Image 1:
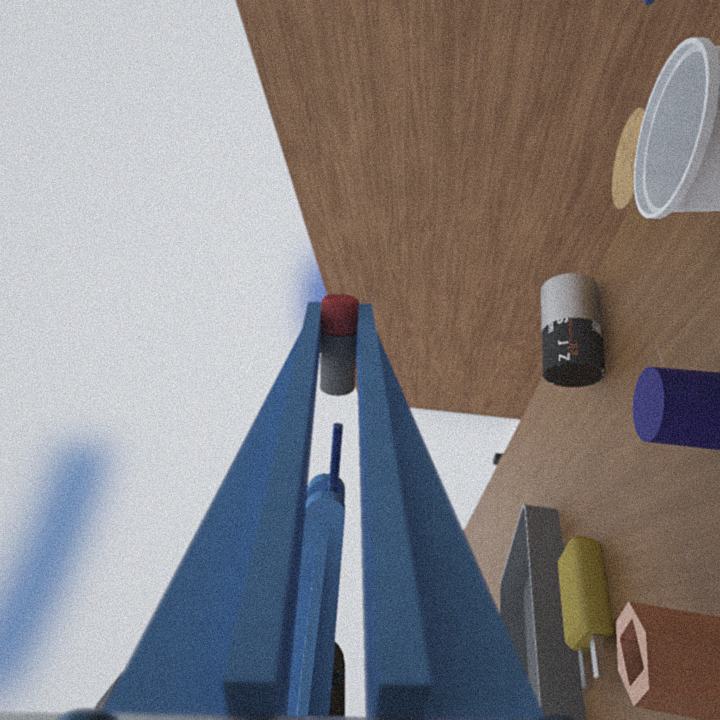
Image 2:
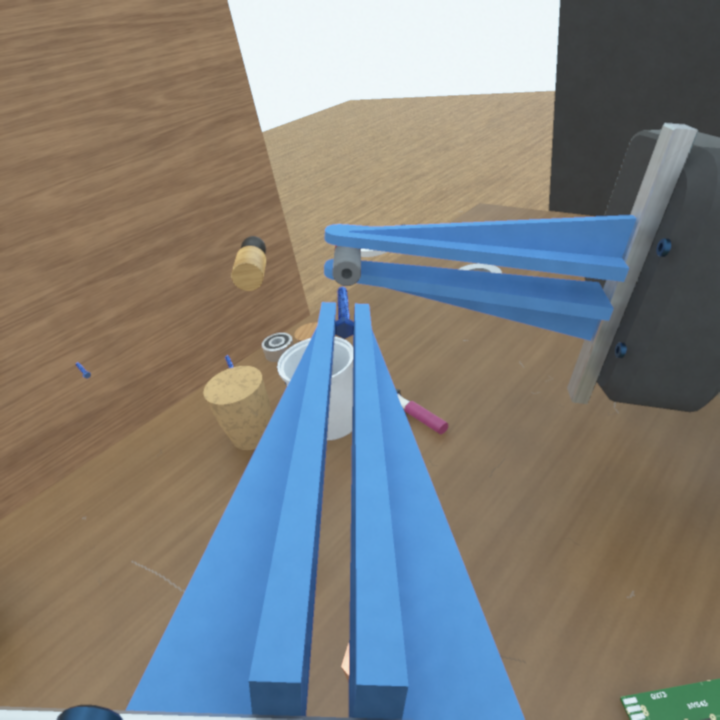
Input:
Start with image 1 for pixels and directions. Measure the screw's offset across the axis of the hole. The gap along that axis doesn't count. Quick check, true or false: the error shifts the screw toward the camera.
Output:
False
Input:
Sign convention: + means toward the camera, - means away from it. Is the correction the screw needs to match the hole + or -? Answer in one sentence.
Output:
The correction is +.
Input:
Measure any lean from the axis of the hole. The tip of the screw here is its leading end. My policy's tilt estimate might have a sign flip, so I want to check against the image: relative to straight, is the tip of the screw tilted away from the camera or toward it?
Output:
The tip is tilted away from the camera.
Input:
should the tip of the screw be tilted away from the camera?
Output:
no
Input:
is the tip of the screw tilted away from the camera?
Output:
yes
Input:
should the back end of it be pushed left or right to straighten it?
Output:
right
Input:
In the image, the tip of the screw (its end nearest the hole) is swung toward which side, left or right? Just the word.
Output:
right
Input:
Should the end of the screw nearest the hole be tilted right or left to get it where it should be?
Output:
left
